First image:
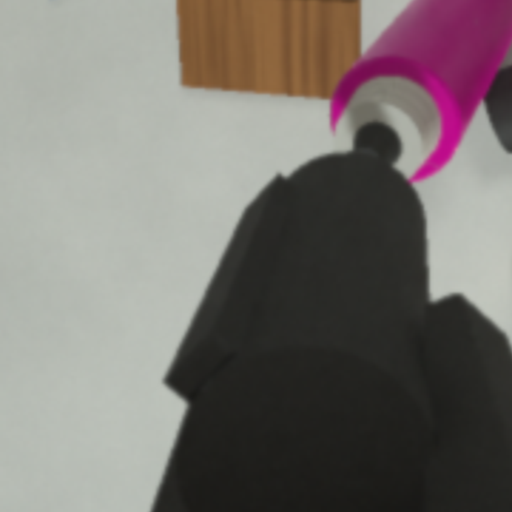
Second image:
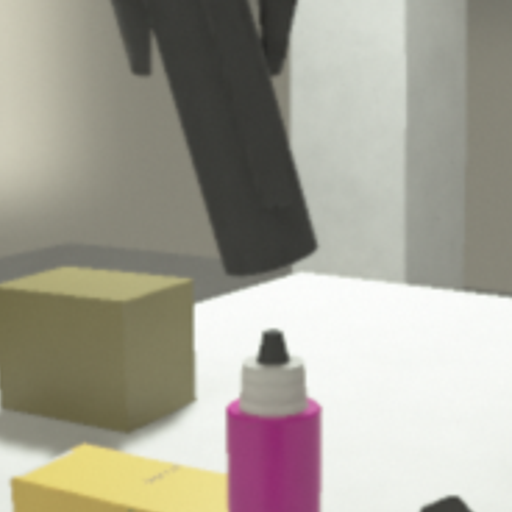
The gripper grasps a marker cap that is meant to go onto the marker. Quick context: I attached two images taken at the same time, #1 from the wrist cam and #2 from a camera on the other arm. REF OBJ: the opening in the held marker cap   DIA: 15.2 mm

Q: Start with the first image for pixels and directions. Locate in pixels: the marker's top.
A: (365, 162)
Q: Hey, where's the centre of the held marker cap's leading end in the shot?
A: (347, 227)
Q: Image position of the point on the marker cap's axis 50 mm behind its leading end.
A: (314, 427)
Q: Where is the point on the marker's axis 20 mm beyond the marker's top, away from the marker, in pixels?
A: (320, 228)
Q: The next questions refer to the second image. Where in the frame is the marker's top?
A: (272, 331)
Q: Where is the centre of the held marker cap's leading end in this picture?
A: (272, 260)
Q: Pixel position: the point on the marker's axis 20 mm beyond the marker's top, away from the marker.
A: (271, 228)
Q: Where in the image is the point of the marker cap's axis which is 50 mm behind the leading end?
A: (198, 9)
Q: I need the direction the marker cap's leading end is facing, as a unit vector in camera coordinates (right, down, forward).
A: [0.27, 0.92, 0.29]
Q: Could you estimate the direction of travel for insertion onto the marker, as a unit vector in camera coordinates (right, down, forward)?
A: [0.01, 0.96, 0.26]
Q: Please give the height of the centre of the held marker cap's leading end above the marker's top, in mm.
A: 13 mm
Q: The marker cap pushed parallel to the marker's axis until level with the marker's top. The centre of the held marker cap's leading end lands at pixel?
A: (272, 327)
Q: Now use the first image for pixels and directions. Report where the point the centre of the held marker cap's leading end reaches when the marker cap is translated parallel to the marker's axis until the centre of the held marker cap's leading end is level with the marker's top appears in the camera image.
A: (375, 183)
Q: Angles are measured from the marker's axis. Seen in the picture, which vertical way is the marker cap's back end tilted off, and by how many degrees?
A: Up, 8°
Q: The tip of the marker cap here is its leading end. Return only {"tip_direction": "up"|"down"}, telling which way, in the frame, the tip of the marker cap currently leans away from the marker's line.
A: {"tip_direction": "down"}
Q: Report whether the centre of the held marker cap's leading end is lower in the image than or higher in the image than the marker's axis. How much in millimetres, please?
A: lower, 3 mm
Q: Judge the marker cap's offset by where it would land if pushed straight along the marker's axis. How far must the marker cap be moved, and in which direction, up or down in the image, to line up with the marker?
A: 3 mm up
